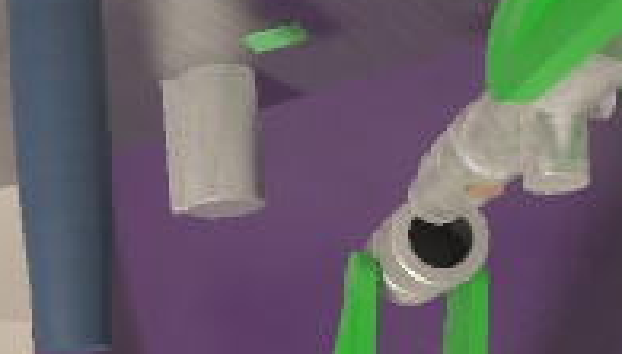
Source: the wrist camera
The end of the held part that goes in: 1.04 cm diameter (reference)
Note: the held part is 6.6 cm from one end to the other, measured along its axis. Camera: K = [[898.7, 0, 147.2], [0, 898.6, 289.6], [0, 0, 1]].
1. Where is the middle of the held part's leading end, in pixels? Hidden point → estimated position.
(436, 197)
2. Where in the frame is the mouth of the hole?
(441, 236)
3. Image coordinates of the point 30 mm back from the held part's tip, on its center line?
(499, 133)
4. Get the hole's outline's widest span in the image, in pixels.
63 px
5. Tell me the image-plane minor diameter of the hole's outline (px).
59 px
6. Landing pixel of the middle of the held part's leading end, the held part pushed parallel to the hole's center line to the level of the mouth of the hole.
(435, 197)
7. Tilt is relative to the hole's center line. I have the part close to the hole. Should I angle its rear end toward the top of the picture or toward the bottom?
Bottom
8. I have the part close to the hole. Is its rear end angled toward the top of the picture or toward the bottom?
Top
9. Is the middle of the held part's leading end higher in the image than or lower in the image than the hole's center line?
higher
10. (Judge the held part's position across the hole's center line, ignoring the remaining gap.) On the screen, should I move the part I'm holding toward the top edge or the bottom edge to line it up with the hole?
bottom
